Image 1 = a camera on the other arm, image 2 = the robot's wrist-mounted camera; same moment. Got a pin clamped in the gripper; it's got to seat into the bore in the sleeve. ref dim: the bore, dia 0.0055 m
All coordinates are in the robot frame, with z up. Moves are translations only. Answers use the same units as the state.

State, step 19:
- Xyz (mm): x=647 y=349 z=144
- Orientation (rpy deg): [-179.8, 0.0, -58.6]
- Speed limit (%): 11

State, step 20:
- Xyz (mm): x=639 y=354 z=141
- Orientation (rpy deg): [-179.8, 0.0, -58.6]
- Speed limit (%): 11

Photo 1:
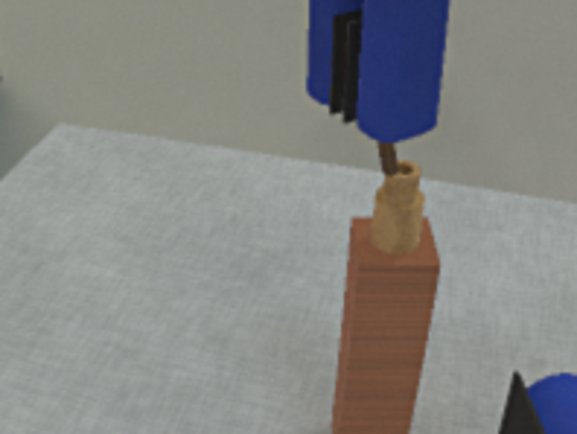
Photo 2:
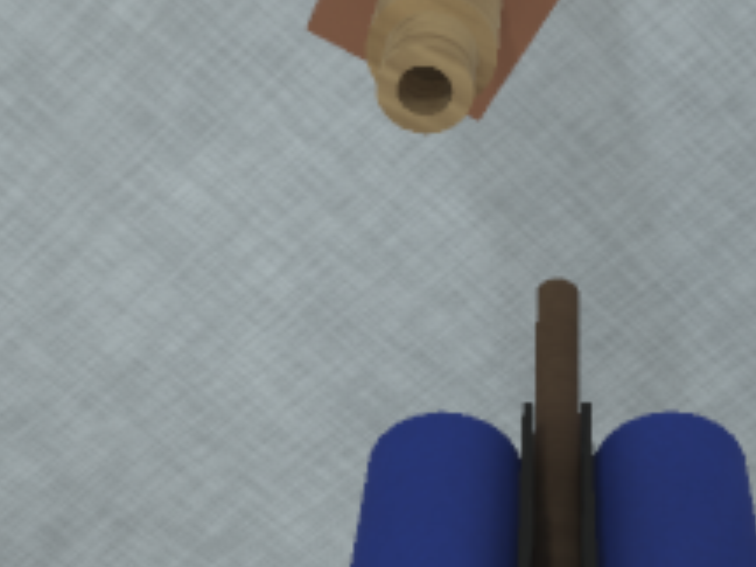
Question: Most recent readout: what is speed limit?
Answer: 11%
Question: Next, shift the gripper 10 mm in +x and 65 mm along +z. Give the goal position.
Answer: x=649 y=354 z=206
